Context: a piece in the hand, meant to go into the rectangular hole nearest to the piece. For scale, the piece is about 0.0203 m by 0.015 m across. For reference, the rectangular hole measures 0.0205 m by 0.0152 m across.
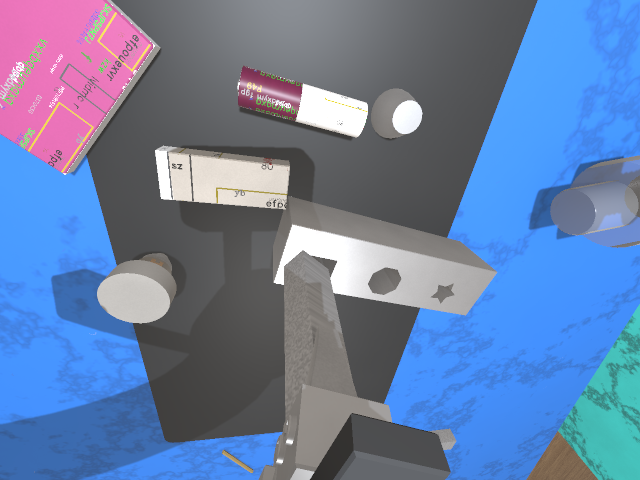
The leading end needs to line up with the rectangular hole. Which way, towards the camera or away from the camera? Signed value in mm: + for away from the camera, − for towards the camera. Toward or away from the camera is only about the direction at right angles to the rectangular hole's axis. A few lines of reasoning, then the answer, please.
Leading end at (306, 267), rectangular hole at (316, 268)
Gap along the axis ≈ 1.1 mm
Pushed straight in, it lands at (306, 266)
Its miss has a component of 3.9 px towards the camera
Scale that way ≈ 1.45 px/mm
Offset = 3.9 / 1.45 = 2.7 mm
Final answer: 2.7
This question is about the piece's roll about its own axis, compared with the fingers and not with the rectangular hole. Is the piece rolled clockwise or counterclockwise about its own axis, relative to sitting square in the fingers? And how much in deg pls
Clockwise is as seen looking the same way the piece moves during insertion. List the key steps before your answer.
Across its leading end, its midline runs from (297, 275) to (316, 259)
Square in the fingers, that would run from (302, 277) to (310, 257)
So it's rolled about 27° clockwise
Final answer: clockwise, 27°
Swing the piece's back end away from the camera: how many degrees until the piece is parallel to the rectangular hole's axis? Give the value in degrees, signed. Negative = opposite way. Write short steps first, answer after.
Leading end at (306, 267)
30 mm back along its center line: (311, 308)
If it were straight, that would be at (313, 304)
The difference has a component of 3.5 px away from the camera
At about 1.6 px/mm, that's 3.5 / 1.6 = 2.2 mm
Its back end leans asin(2.2 / 30) = 4° that way, so its leading end points towards the camera
Final answer: -4
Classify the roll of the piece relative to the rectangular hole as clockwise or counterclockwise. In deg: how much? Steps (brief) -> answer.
Across its leading end, its midline runs from (297, 275) to (316, 259)
Matched to the rectangular hole, that would run from (302, 277) to (310, 257)
So it's rolled about 27° clockwise
Final answer: clockwise, 27°
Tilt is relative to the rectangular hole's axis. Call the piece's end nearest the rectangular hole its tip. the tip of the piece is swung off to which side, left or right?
right
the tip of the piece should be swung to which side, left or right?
left
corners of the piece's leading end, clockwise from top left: (283, 266), (303, 249), (328, 269), (309, 284)
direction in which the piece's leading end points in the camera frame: [-0.11, -0.55, 0.83]
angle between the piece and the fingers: 11°
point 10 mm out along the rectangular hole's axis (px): (318, 279)
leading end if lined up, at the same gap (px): (316, 269)
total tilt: 5°
